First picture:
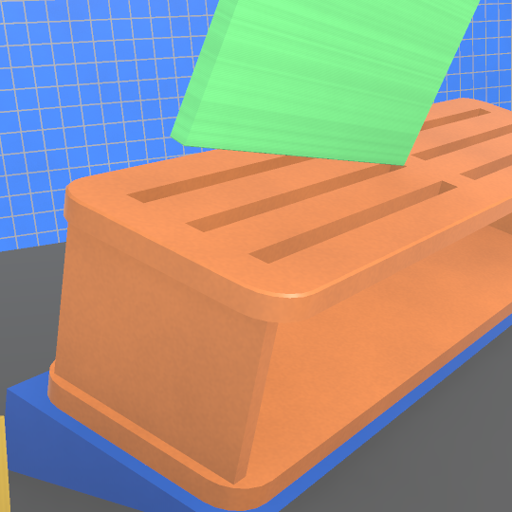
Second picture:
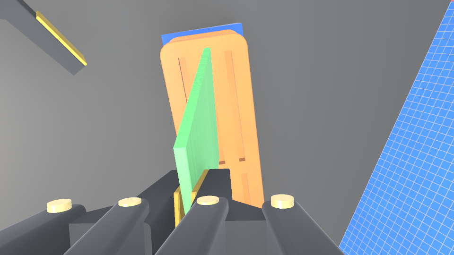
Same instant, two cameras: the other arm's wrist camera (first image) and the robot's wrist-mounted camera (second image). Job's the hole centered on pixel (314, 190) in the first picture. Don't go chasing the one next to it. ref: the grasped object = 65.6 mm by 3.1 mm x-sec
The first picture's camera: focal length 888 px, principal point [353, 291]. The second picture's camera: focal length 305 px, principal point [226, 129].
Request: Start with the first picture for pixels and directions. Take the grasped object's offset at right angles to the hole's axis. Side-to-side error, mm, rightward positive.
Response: -2.5 mm
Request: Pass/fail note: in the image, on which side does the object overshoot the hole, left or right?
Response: Left
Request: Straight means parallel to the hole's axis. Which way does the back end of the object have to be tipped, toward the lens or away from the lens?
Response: Toward the lens
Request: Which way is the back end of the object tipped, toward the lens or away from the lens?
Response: Away from the lens
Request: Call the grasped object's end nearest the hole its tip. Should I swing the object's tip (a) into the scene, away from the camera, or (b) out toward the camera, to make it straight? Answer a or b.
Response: a
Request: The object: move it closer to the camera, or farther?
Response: Farther
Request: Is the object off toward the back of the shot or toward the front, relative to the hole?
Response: Toward the front
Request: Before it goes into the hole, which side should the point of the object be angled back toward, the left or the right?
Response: It should be angled back toward the right.
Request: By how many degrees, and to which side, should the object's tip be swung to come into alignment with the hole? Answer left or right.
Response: 11 degrees, right
